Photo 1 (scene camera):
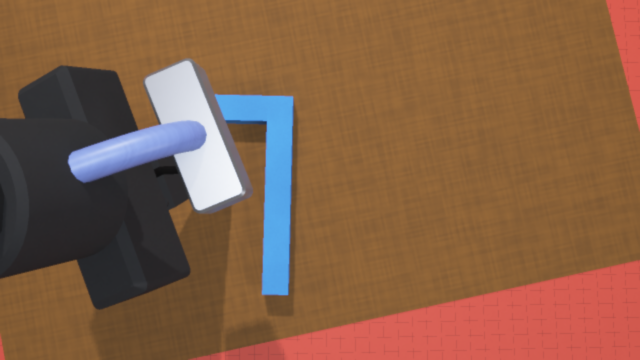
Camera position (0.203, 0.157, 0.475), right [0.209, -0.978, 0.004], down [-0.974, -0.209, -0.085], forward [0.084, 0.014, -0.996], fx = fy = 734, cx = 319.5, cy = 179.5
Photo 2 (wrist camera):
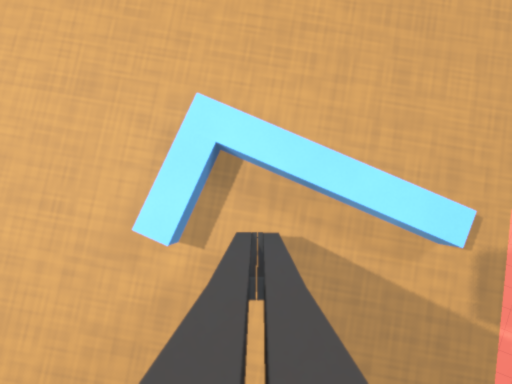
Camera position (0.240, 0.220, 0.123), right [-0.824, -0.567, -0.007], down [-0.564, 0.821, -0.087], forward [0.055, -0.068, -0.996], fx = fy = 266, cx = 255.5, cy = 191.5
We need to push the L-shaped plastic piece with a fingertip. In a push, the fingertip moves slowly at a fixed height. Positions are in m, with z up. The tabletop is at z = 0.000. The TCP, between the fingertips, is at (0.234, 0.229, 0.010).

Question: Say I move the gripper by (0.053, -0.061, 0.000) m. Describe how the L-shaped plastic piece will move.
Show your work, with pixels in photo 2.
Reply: The push goes from (257, 240) to (238, 58).
In photo 2, it goes mostly up.
The center of mass is at (283, 175).
The push's line passes left of the center of mass.
Pushing up, left of the center of mass, turns it clockwise.
Answer: It slides, and turns clockwise by about 30° (seen from above).

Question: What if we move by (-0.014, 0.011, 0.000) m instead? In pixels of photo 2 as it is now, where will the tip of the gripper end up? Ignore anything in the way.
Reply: (269, 282)
